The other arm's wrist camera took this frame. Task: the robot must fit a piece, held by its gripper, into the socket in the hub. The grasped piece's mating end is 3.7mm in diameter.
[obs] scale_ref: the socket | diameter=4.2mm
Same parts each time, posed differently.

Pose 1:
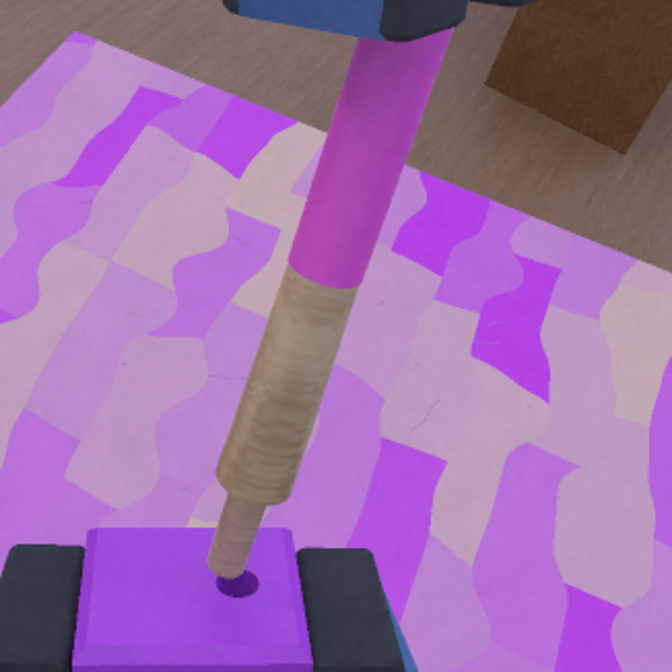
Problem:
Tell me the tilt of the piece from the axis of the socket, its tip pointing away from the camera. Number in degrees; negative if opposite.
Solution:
1

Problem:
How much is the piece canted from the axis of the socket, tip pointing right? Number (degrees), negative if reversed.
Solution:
-13

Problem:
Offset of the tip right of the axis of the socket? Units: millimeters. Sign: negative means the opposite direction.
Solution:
-1.3

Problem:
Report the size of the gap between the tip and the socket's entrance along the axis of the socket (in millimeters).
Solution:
3.0 mm

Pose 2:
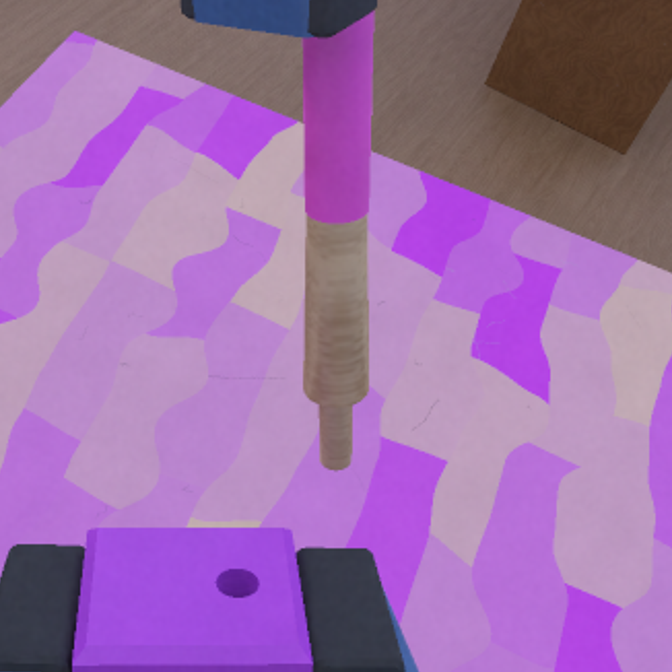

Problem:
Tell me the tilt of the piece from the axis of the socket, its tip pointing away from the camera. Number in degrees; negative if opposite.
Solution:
6

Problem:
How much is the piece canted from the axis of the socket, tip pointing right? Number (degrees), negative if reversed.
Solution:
4

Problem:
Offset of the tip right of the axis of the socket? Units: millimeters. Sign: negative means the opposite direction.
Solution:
9.2

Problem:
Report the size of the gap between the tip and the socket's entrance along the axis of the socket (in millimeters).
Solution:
0.4 mm

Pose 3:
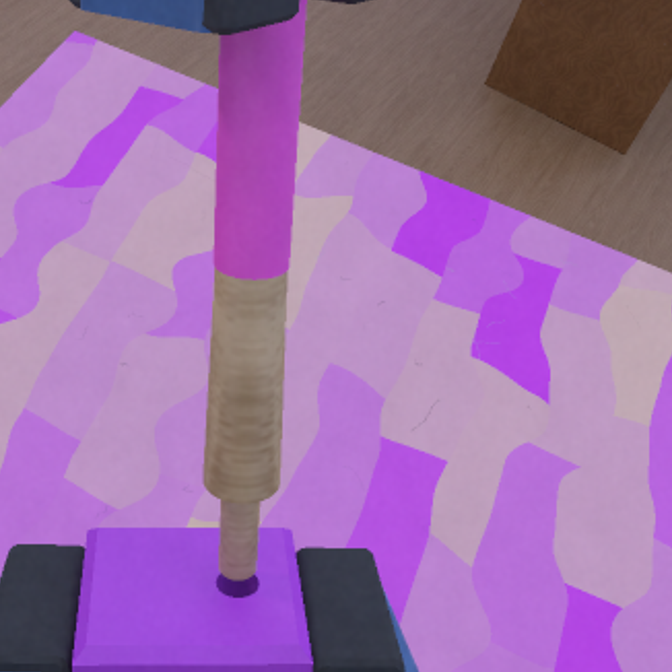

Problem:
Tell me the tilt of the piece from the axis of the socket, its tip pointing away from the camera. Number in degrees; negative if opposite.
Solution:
0

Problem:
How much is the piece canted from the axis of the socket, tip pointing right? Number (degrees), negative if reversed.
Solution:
0

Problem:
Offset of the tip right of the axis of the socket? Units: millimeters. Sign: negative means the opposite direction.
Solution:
-0.1

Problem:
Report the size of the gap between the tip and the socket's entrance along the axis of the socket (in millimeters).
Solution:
1.7 mm

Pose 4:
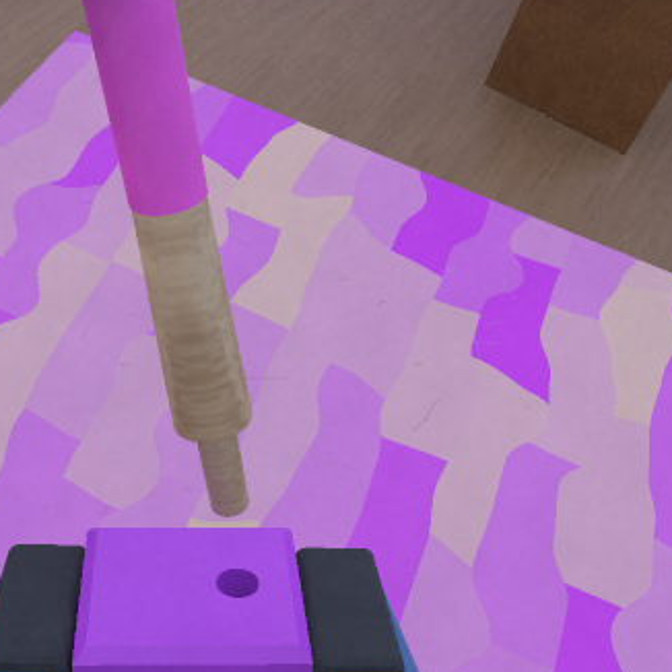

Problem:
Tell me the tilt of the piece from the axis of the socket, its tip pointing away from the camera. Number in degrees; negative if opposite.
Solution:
6

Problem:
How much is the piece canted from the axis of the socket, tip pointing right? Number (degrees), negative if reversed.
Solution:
10

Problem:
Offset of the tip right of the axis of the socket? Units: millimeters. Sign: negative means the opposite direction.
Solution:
-1.0

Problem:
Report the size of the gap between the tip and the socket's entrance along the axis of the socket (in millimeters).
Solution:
8.7 mm

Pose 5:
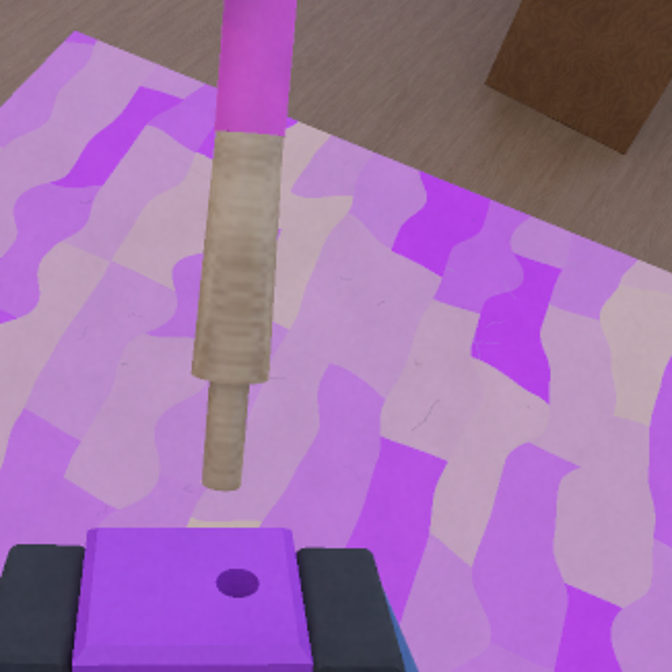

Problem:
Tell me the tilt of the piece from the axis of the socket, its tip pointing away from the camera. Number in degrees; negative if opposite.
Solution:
-19

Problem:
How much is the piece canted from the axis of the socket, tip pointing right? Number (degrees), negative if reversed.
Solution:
-2

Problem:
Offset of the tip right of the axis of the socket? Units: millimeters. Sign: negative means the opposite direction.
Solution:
-1.9

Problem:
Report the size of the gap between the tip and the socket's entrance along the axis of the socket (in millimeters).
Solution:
10.9 mm

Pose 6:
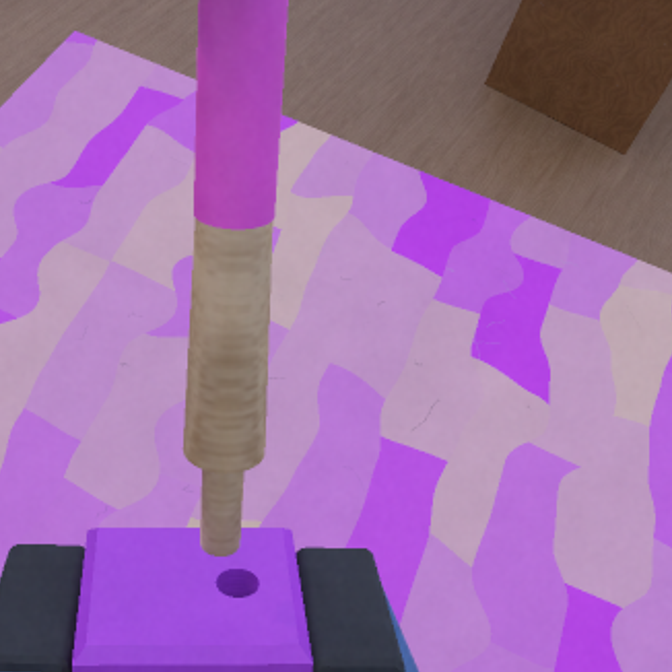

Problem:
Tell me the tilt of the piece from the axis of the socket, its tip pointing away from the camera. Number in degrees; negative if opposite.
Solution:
0

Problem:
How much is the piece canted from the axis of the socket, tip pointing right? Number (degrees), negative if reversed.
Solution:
0

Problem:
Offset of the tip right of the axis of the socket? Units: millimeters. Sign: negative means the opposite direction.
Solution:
-1.8

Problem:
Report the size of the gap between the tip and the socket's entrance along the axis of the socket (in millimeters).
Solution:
7.2 mm

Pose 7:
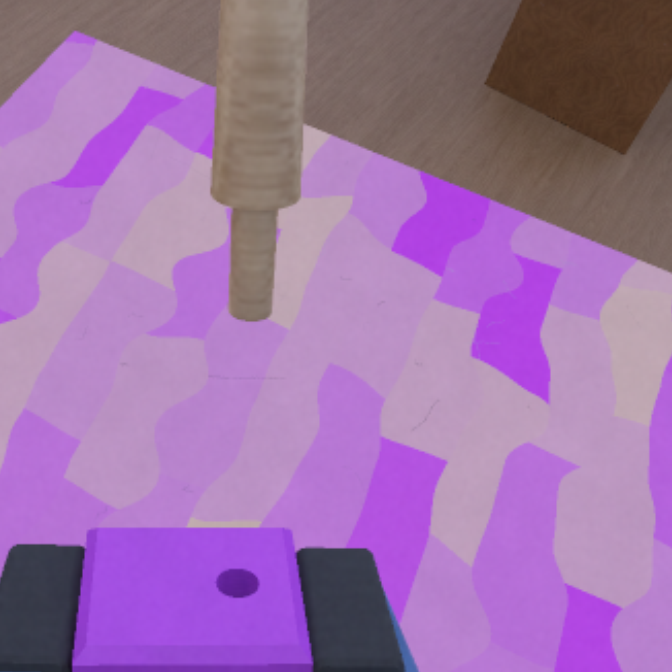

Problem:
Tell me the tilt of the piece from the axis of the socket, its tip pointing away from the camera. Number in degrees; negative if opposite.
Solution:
0

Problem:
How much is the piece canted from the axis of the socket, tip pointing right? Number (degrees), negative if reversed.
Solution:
0

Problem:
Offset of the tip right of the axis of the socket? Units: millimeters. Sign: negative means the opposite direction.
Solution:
0.0

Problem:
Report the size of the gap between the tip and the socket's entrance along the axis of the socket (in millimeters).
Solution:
29.0 mm

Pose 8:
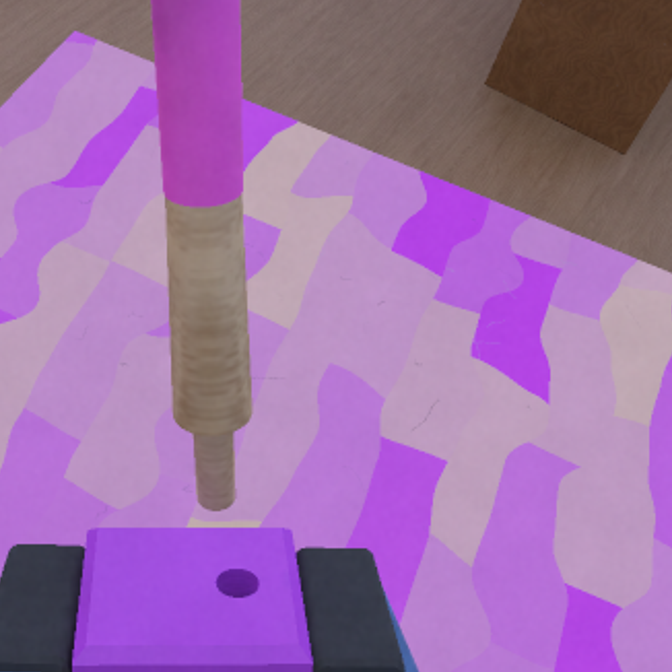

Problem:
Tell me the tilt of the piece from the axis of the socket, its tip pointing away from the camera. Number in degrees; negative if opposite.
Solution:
6

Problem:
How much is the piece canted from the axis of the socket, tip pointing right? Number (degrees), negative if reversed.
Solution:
3

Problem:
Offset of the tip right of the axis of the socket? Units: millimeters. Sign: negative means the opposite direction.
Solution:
-2.3

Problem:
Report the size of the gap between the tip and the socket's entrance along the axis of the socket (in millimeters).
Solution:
8.6 mm
